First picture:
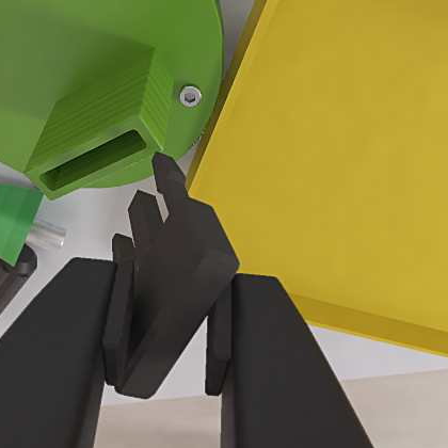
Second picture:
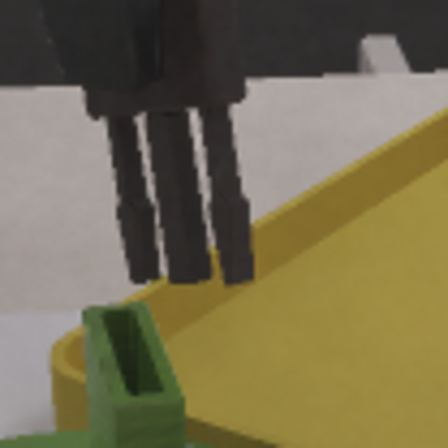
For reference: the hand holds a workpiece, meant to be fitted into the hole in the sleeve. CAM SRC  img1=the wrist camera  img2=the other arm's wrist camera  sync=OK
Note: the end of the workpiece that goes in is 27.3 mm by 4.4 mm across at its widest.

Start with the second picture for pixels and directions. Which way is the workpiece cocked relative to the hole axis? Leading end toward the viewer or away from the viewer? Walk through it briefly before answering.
If it were straight, the workpiece would be seen about 65° from end-on
It's seen about 83° from end-on
Its back end leans 83 - 65 = 18° away from the viewer, so its leading end points toward the viewer
So: Toward
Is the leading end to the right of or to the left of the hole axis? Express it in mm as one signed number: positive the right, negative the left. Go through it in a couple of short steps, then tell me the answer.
Leading end at (191, 282), hole at (130, 350)
Gap along the axis ≈ 6.4 mm
Pushed straight in, it lands at (192, 320)
Its miss has a component of 63.2 px to the right
Scale that way ≈ 6.63 px/mm
Offset = 63.2 / 6.63 = 9.5 mm
So: 9.5
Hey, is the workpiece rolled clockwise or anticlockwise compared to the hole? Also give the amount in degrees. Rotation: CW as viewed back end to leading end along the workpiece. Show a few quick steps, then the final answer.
Across its leading end, its midline runs from (180, 285) to (202, 279)
Matched to the hole, that would run from (177, 284) to (205, 280)
So it's rolled about 32° anticlockwise
So: Anticlockwise, 32°
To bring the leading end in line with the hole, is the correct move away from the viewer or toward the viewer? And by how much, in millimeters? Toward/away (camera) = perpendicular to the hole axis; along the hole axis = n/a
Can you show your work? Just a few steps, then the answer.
The second picture: leading end at (191, 282), hole at (130, 350)
The first picture: leading end at (141, 201), hole at (90, 162)
Let g be the gap along the axis, d the offset away from the second picture's camera, and s the offset to the right in the second picture
s ≈ 9.5 mm
In the second picture it looks 9.8 mm out along the axis: 0.89 g + 0.46 d - 0.01 s = 9.8
In the first picture it looks 4.5 mm out along the axis: 0.63 g - 0.53 d + 0.57 s = 4.5
Solving: g = 6.3 mm, d = 9.3 mm
So: Toward, 9.3 mm
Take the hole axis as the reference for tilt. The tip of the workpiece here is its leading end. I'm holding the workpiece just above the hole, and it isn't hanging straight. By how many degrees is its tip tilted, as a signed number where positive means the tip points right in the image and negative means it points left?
6°
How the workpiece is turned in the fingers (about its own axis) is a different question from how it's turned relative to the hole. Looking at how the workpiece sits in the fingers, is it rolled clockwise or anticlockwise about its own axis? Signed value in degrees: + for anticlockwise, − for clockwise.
-23
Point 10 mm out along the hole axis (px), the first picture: (81, 190)
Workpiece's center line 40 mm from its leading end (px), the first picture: (170, 321)
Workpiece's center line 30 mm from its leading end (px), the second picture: (161, 85)
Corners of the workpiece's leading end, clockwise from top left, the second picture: (130, 285), (151, 279), (256, 279), (235, 285)
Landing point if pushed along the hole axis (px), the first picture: (144, 183)
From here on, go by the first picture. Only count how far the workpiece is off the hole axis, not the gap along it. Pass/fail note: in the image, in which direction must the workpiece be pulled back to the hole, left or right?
Left
